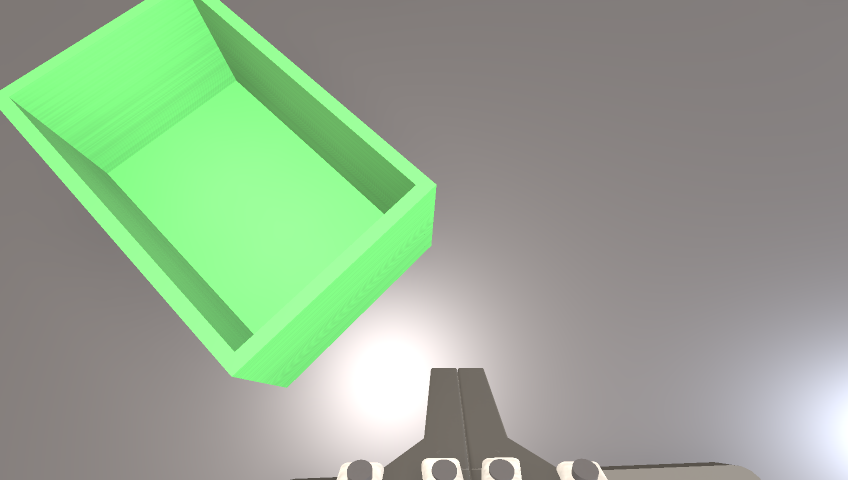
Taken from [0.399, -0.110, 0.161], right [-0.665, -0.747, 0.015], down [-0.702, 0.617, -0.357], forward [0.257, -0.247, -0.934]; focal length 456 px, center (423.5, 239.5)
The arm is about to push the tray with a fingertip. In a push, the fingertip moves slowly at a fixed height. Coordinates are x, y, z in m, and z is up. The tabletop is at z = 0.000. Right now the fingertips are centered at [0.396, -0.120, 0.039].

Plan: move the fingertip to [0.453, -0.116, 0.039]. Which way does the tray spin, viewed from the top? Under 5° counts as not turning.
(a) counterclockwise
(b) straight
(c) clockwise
b

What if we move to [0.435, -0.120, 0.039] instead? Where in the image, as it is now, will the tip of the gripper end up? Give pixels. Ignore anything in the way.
[358, 281]

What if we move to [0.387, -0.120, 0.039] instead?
[479, 421]
